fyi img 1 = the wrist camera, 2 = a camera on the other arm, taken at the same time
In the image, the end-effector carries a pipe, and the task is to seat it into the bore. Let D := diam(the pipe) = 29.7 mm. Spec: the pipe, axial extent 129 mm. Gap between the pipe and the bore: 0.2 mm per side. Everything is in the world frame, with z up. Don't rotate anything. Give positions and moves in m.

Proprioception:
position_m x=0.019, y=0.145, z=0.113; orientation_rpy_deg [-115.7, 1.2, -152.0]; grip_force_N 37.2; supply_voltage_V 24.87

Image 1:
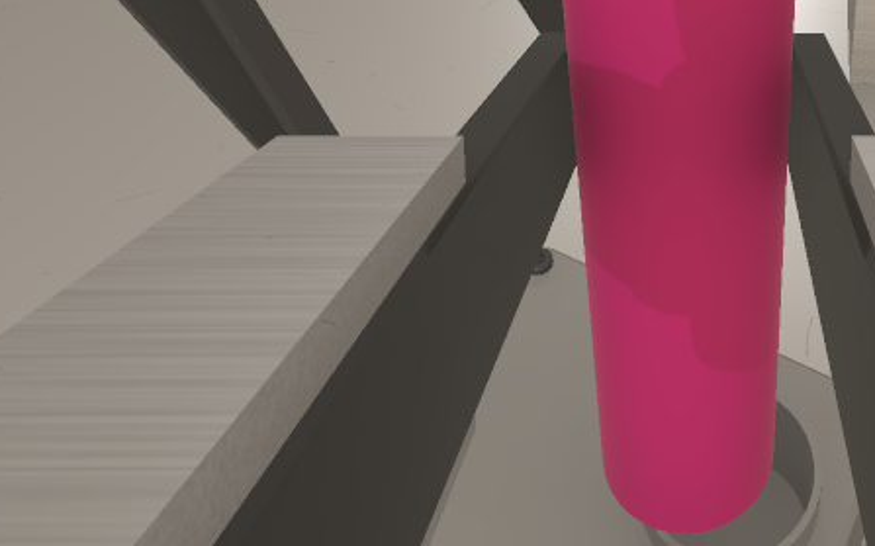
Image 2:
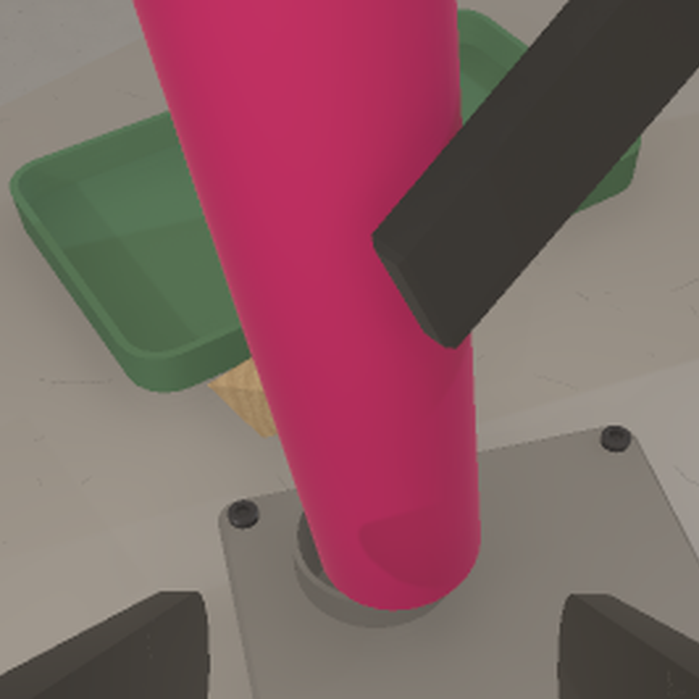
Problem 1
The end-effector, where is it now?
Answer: x=0.019, y=0.145, z=0.113

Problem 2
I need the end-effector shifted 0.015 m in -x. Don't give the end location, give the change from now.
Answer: x=-0.015, y=0.000, z=0.000

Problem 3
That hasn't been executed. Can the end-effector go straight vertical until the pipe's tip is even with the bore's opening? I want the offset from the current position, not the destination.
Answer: x=0.000, y=0.000, z=-0.006
